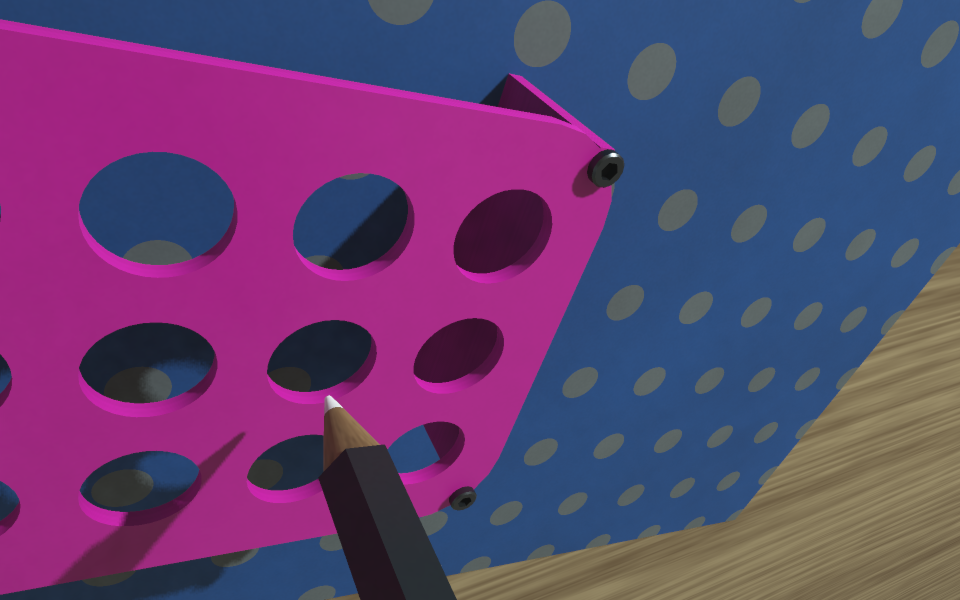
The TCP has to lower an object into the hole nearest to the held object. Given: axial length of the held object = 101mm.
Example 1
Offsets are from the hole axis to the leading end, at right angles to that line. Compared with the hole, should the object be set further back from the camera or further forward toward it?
Further back
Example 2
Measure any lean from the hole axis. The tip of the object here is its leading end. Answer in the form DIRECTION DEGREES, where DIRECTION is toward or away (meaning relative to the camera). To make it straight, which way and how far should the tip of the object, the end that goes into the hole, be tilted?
toward 2
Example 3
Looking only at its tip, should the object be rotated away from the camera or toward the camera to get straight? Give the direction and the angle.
Toward the camera, 2°
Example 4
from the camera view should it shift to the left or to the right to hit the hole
to the right
